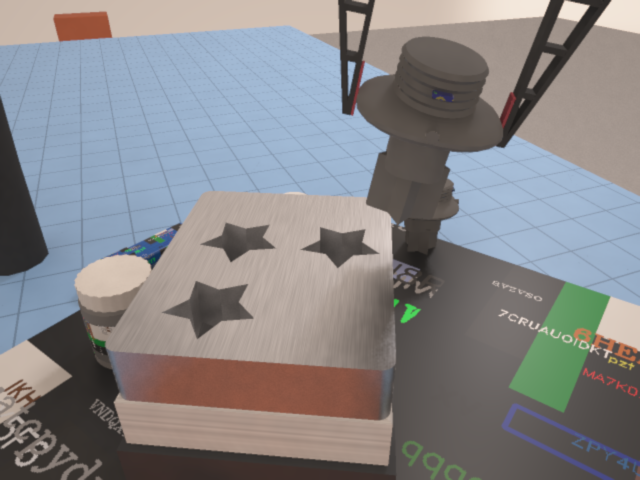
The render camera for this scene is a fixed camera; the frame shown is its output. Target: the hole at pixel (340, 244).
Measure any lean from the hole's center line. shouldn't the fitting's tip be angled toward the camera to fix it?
yes

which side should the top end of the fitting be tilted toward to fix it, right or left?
left

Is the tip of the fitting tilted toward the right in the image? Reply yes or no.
no

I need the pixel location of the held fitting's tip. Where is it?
(398, 206)

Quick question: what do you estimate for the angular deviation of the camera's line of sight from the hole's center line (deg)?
58

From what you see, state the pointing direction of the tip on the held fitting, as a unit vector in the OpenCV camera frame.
[-0.16, 0.78, 0.60]

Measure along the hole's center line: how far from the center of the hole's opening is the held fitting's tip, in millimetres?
19.9 mm

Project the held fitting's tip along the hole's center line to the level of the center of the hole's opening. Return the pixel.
(395, 245)
